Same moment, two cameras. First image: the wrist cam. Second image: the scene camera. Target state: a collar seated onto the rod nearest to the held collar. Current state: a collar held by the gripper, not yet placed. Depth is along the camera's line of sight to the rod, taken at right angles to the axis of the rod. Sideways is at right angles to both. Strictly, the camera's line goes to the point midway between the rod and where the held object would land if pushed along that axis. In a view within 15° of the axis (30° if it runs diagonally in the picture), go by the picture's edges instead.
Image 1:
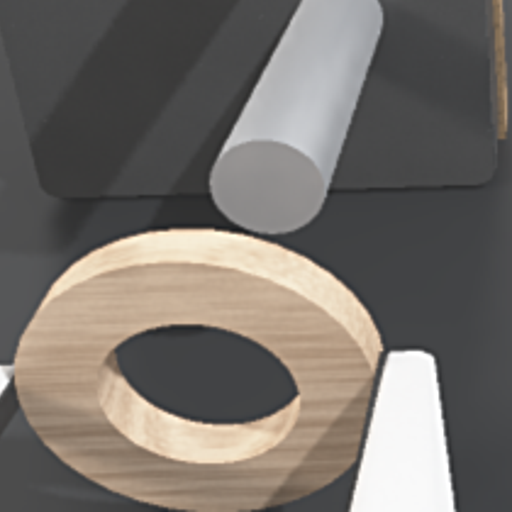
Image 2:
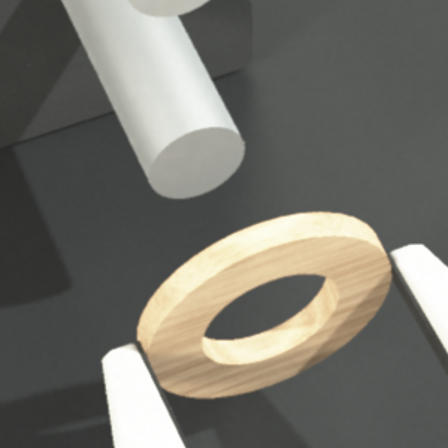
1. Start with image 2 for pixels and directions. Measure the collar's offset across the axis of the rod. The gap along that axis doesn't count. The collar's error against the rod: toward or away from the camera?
Away

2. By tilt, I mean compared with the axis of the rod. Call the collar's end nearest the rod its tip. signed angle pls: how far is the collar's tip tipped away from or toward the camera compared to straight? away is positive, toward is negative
-3.2°

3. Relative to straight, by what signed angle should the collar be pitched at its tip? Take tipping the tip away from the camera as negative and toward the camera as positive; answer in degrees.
-3.2°

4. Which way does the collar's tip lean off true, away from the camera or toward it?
Toward
